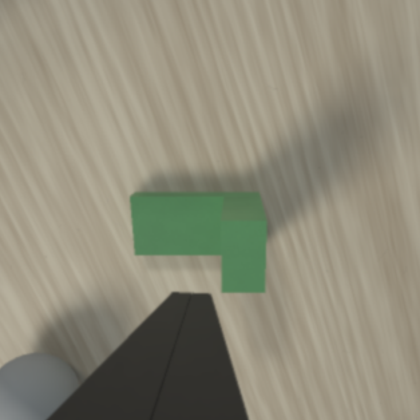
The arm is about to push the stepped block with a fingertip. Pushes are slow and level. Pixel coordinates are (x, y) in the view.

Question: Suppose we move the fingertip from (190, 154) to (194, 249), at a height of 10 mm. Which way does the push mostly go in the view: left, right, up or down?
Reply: down

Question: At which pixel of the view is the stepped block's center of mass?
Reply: (219, 231)

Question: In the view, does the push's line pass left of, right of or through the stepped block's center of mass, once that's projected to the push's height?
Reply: Left of it

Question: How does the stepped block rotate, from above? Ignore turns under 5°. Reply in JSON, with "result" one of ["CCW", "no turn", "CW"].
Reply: {"result": "CCW"}
